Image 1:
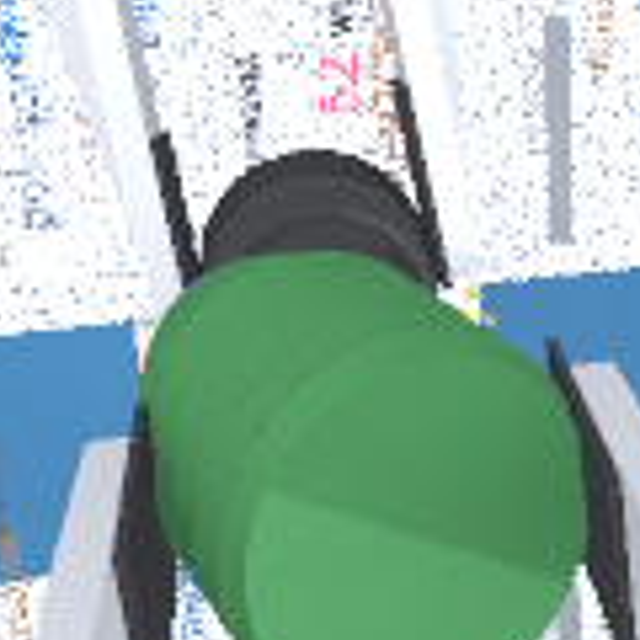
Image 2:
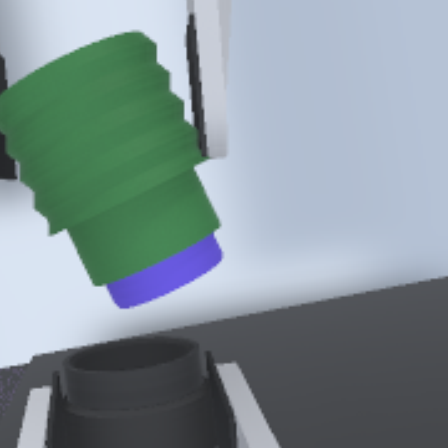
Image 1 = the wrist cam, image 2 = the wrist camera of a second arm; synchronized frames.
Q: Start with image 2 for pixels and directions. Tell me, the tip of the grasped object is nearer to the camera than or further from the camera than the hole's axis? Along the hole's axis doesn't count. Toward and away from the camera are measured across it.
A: Nearer
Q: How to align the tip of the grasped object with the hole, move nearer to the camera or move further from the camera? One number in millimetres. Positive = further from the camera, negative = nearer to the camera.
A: 3.2
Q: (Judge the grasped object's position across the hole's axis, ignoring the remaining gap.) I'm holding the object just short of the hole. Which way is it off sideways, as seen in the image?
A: Right.
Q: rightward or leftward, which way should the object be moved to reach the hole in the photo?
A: leftward
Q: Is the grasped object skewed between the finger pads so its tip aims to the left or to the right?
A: Right
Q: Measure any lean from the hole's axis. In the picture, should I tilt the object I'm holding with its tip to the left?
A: Yes
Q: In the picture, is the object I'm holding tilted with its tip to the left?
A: No
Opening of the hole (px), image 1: [324, 315]
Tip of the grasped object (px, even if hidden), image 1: [244, 359]
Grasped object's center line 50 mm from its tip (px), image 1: [411, 525]
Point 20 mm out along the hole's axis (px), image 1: [335, 377]
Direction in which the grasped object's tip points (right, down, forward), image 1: [-0.42, -0.15, 0.90]
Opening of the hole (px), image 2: [131, 353]
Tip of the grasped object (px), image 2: [170, 282]
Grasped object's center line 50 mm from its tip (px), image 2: [75, 86]
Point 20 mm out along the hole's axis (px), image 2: [120, 270]
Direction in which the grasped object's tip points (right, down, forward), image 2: [0.44, 0.90, 0.05]
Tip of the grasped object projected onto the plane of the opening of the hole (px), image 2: [178, 350]
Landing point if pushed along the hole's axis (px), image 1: [242, 310]
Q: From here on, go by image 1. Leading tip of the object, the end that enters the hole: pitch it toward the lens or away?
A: Toward the lens
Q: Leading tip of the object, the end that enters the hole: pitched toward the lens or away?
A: Away
